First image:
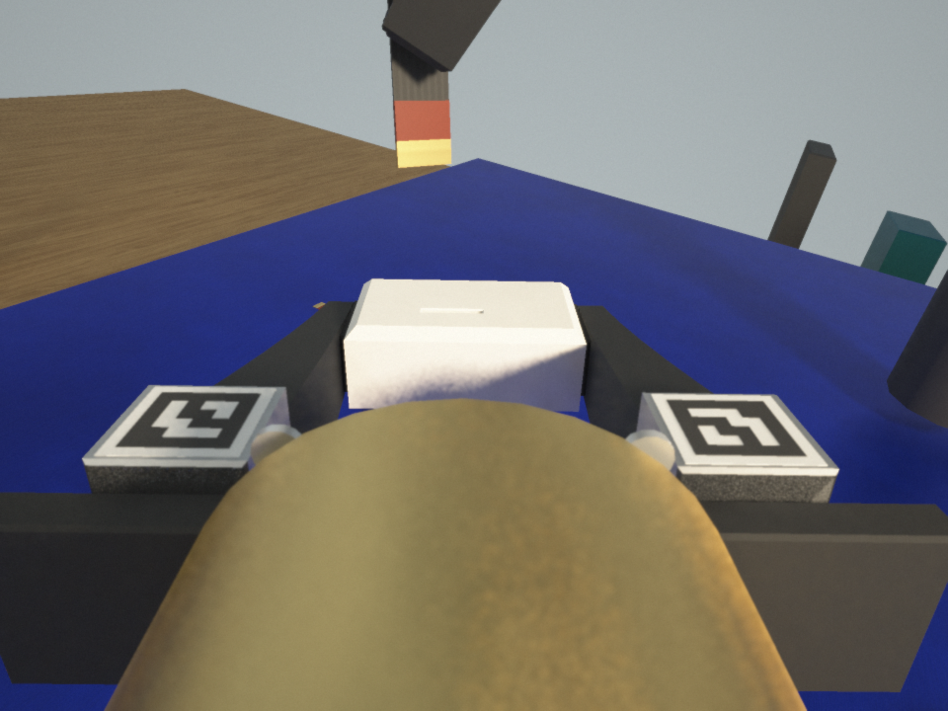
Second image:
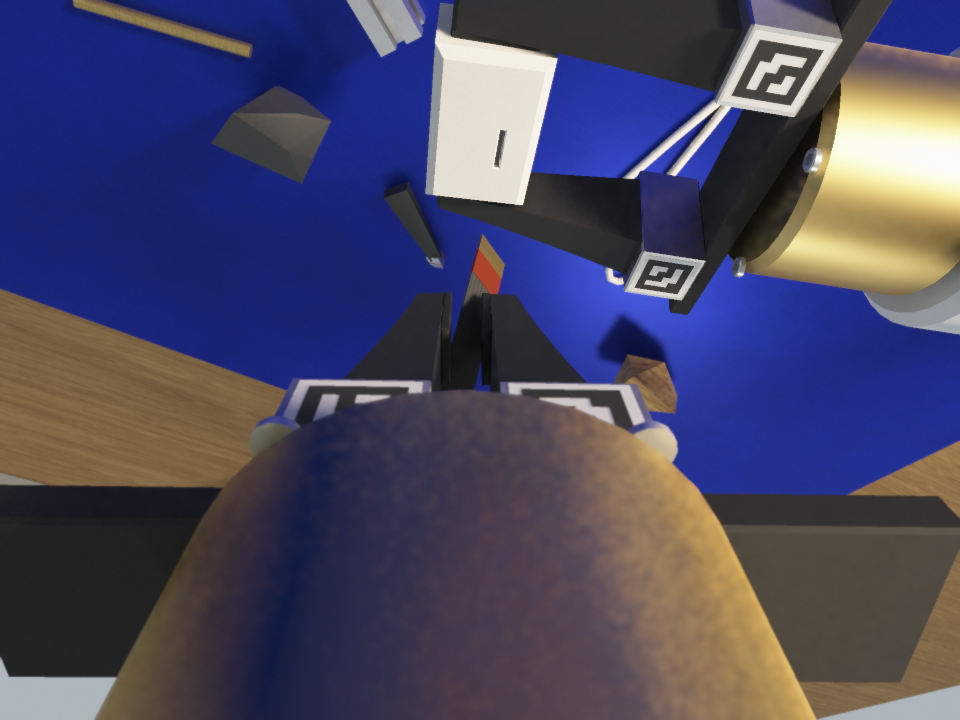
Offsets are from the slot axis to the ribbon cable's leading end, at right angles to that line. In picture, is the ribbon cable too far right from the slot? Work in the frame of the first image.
No
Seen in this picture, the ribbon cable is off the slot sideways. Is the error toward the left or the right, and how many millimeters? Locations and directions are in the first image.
Toward the left, 4.6 mm
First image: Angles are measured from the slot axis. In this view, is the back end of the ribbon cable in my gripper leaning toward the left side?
Yes
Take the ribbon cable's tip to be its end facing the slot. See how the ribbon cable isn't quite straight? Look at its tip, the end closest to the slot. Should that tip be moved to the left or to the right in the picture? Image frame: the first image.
Left
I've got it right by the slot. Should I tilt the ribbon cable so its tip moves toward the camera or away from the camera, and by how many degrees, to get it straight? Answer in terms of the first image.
Tip away from the camera, 9°
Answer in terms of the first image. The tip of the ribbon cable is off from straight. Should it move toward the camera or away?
away
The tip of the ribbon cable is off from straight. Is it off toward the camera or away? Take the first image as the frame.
toward
